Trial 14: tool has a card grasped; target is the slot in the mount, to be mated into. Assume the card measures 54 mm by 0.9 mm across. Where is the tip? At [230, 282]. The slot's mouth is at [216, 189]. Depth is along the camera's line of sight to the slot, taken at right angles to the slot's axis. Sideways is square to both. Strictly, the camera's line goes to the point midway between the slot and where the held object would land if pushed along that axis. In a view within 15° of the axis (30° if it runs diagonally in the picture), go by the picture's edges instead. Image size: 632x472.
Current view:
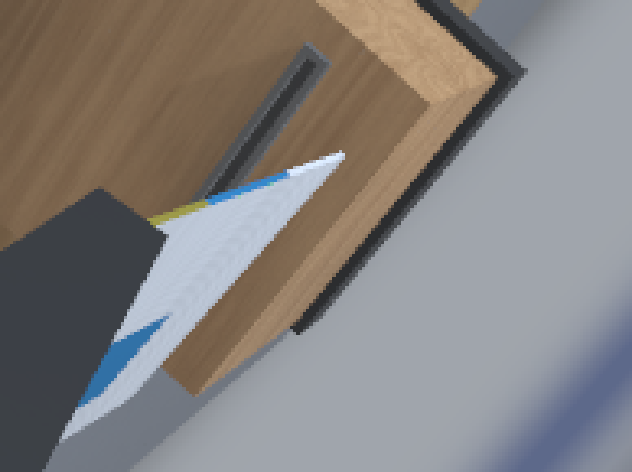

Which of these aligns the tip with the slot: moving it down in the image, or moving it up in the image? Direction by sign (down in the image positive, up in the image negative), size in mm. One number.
-13.5
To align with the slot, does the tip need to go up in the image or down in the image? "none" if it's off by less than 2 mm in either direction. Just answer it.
Up
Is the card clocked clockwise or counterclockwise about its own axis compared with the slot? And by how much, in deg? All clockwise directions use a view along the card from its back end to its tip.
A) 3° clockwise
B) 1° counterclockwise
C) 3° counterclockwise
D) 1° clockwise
A
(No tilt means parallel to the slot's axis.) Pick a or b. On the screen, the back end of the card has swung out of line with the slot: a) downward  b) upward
b
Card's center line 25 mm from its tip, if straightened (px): [126, 342]
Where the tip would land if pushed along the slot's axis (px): [283, 251]
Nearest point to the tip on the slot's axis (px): [156, 213]
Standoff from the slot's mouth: 17.0 mm
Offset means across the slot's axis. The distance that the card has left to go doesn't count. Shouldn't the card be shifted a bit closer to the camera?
No
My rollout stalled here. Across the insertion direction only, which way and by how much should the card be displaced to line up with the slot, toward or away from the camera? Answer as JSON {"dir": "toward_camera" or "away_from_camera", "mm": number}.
{"dir": "away_from_camera", "mm": 5.7}
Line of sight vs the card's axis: 34°
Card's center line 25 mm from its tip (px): [126, 336]
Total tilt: 2°
